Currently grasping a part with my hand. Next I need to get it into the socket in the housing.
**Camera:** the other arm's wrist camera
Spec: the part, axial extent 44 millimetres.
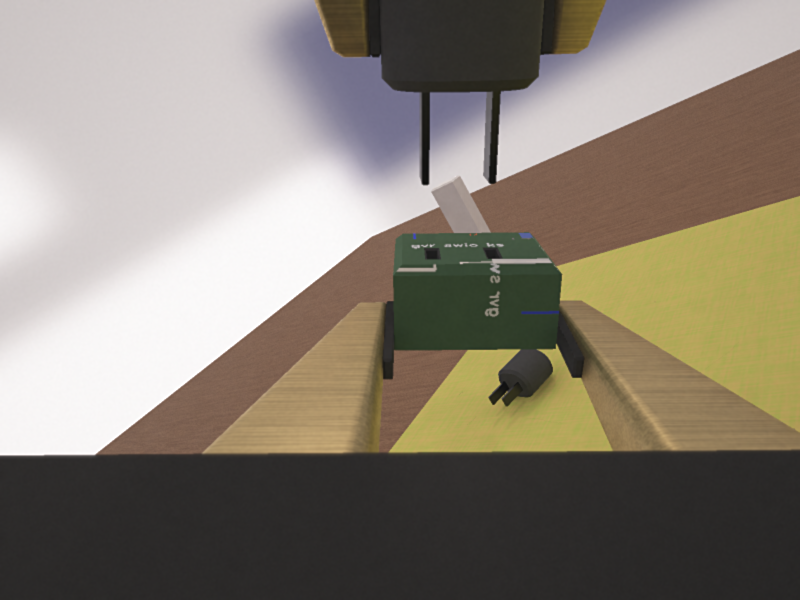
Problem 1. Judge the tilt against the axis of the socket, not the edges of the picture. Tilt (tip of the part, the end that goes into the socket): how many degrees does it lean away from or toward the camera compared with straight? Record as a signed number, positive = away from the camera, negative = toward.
2°

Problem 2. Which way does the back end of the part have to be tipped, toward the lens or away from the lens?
Away from the lens

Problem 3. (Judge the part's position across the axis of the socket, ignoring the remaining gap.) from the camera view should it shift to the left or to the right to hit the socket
to the right

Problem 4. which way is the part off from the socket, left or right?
left

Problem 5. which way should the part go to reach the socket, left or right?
right

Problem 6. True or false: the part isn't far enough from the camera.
True

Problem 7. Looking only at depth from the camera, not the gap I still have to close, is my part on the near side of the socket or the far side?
It's on the near side.

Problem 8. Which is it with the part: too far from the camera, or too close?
Too close to the camera, 4.9 mm.
